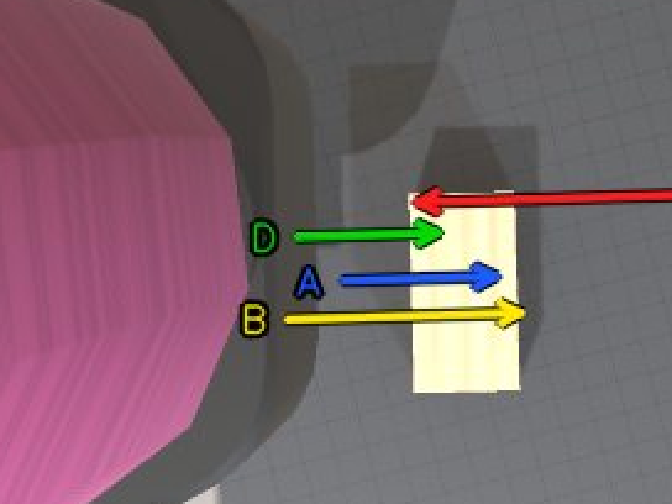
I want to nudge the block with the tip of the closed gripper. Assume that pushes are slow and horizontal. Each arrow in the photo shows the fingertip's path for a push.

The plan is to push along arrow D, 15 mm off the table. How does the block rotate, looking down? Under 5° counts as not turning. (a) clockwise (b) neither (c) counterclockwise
a
